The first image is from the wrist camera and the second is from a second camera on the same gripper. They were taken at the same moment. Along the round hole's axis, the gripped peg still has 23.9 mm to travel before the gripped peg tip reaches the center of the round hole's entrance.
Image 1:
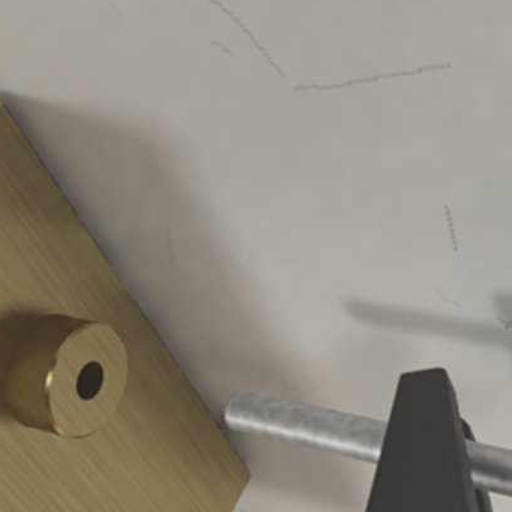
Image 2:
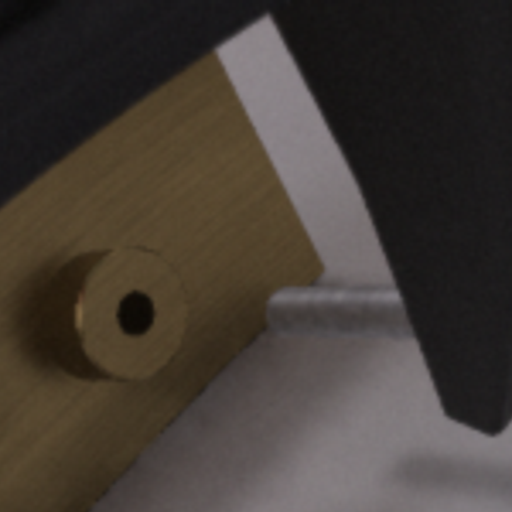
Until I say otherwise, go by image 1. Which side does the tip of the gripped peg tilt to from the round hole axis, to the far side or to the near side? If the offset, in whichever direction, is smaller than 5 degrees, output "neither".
neither

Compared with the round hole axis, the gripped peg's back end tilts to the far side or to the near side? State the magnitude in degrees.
0 degrees
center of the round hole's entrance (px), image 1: (90, 380)
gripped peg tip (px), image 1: (232, 408)
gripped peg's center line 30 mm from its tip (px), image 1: (442, 457)
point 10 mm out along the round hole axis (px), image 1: (146, 394)
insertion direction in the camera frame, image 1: [-0.88, -0.08, 0.46]
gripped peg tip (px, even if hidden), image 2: (280, 312)
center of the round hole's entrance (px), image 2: (136, 313)
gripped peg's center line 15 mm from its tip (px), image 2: (391, 311)
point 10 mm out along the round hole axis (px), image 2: (189, 311)
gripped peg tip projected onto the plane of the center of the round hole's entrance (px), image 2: (140, 316)
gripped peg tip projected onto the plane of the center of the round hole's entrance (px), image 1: (91, 375)

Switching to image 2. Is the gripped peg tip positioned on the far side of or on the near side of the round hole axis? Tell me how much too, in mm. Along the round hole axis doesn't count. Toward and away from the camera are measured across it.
far side, 0.7 mm

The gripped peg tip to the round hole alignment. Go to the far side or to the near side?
near side
